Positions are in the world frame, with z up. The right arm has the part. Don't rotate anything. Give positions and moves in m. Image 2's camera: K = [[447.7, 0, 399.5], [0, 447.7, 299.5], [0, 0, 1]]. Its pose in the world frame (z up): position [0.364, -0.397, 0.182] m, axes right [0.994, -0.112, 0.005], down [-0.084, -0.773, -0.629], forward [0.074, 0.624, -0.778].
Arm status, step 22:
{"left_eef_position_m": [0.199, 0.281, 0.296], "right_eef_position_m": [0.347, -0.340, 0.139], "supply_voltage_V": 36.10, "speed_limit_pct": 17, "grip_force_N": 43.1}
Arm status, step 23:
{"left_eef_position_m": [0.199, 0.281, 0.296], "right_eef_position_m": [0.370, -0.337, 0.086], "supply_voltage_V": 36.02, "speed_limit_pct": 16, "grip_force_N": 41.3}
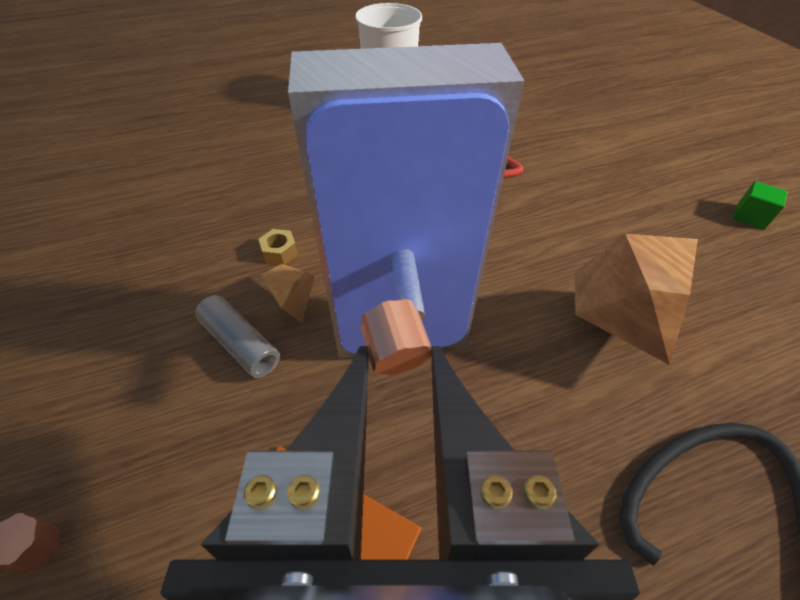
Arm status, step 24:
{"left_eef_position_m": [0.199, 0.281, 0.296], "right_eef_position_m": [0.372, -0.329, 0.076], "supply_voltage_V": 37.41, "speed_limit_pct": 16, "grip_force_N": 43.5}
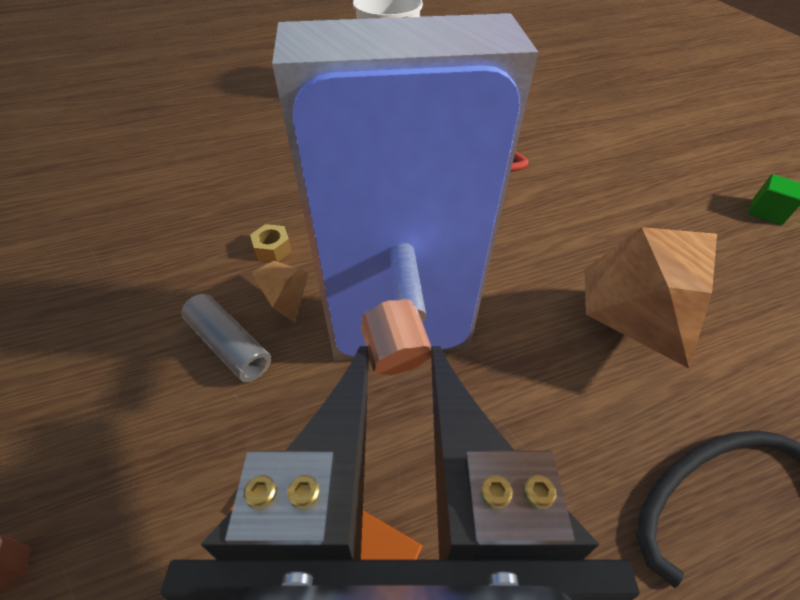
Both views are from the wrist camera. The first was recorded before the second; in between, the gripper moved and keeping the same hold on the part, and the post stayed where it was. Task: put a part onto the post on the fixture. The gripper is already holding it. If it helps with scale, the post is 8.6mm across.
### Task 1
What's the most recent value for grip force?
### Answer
43.5 N
